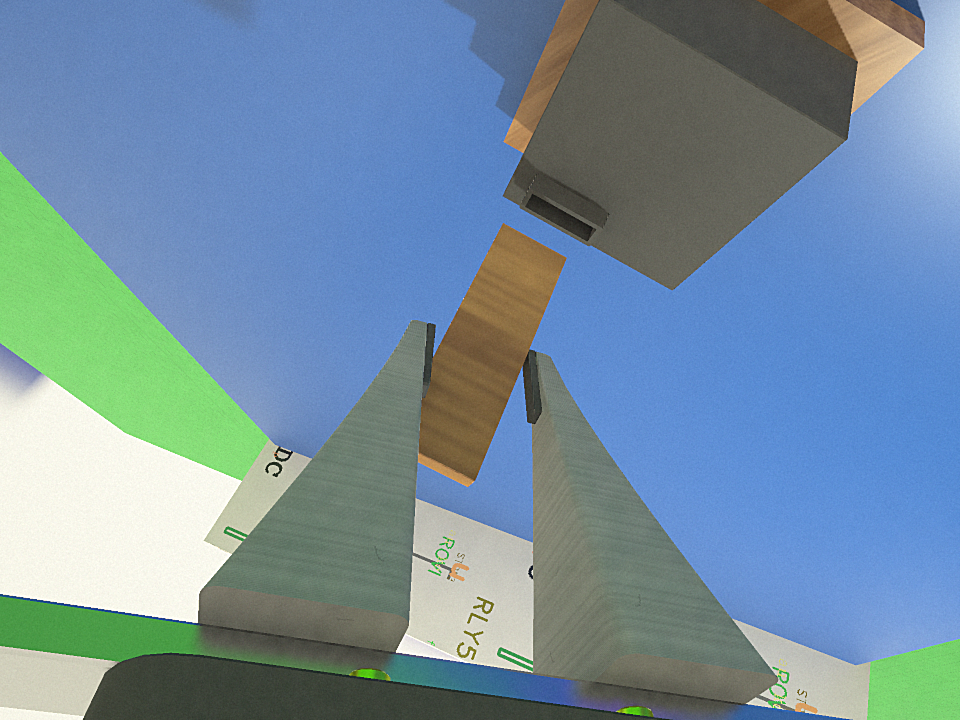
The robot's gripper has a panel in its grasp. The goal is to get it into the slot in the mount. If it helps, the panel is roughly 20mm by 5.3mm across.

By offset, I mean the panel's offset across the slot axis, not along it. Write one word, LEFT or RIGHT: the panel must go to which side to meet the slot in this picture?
RIGHT

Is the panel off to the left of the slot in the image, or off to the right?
It's off to the left.

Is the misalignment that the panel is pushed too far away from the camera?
Yes

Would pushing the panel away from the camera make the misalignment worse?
Yes

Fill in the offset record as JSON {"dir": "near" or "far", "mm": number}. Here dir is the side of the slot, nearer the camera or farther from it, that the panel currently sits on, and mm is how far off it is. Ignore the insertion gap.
{"dir": "far", "mm": 2}

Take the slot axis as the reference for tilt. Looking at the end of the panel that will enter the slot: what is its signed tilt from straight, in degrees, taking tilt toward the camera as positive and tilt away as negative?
-3°

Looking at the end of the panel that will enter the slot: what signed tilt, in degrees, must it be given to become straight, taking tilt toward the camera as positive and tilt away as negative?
3°
